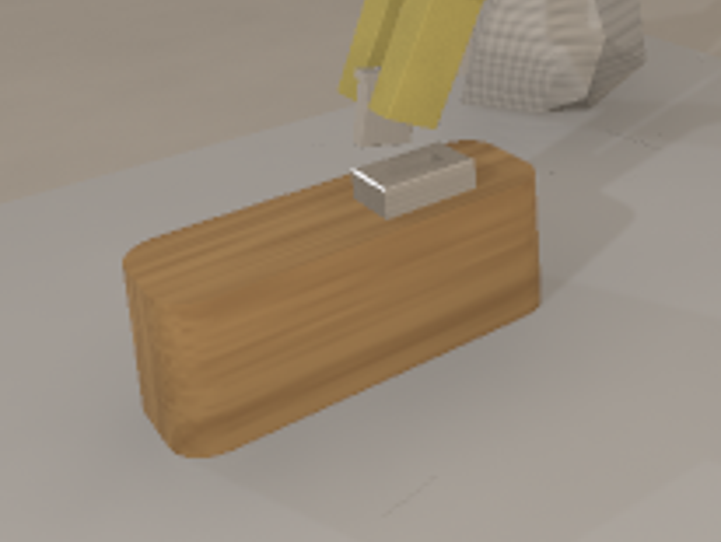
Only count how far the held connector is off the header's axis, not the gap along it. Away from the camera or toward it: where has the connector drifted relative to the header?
Away from it
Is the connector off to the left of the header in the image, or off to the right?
It's off to the left.
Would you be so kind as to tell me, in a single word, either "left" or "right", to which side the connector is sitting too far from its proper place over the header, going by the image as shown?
left
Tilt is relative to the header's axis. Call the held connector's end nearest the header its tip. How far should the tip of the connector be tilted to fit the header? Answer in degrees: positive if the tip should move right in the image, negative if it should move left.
+9.7°
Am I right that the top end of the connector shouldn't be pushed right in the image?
Yes
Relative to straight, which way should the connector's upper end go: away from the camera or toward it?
Its upper end should go toward the camera.
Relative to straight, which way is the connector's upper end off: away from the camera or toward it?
Its upper end is off away from the camera.
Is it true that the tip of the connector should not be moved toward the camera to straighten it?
Yes
